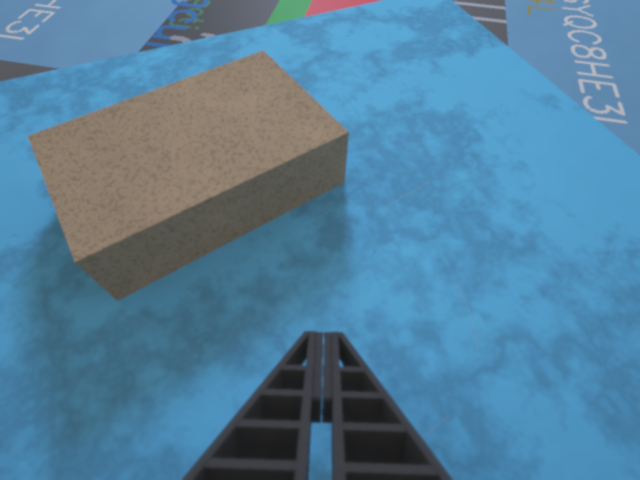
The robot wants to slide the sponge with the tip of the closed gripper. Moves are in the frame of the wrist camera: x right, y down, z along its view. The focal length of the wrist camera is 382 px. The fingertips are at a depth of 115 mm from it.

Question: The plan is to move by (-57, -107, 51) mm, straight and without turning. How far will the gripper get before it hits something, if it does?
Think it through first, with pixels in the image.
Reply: Path of the gripper's tip: (323, 341) to (191, 64)
Height above the table: 19 mm to 34 mm
After 57 mm, a finger hits the sponge at (238, 186).
Answer: About 57 mm
